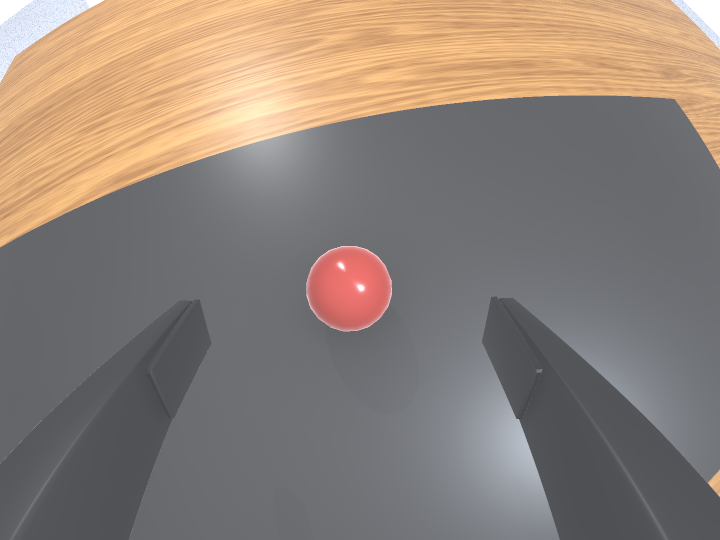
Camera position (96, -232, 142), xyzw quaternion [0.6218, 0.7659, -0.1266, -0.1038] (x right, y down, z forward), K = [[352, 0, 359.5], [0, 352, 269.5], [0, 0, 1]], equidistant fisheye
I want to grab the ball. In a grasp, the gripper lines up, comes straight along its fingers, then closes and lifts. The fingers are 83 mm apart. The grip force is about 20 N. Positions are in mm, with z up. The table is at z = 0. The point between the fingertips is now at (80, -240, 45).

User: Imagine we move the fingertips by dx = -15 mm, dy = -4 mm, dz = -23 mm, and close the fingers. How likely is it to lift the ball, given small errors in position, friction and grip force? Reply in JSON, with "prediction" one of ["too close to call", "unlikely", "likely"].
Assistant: {"prediction": "too close to call"}
